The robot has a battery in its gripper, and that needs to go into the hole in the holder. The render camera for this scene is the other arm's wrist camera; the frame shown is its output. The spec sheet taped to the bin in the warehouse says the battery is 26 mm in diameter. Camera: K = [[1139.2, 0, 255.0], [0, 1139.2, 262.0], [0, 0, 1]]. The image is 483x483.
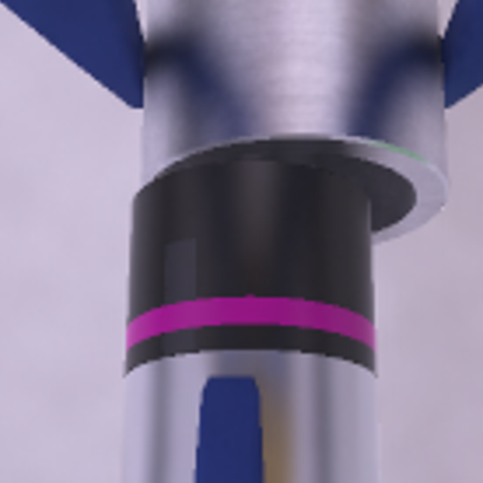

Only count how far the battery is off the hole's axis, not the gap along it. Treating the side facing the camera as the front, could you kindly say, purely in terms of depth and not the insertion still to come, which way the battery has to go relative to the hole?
Toward the back
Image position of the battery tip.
[251, 208]
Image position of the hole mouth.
[294, 203]
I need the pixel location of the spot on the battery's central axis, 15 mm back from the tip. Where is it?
[250, 340]
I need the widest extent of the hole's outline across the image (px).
244 px
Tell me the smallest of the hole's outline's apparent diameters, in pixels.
93 px
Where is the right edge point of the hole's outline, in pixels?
[415, 202]
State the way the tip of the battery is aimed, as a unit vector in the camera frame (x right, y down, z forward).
[0.00, -0.94, 0.34]
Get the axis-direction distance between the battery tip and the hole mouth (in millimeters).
2.6 mm
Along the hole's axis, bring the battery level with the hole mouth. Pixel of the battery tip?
[251, 186]
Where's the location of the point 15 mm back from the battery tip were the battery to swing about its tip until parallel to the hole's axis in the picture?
[251, 341]
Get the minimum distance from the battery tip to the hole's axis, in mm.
6.8 mm
